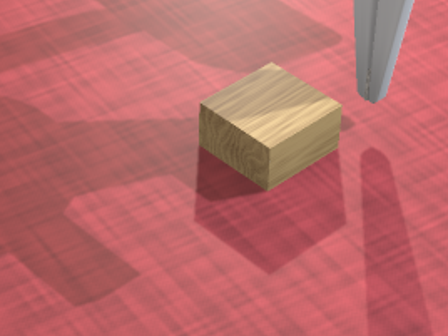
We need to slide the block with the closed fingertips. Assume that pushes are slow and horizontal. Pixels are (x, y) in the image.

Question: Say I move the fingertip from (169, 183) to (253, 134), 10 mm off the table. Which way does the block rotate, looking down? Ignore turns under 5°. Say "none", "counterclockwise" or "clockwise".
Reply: none

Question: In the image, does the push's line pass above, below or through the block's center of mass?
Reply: Through it

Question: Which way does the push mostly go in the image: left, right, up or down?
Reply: right
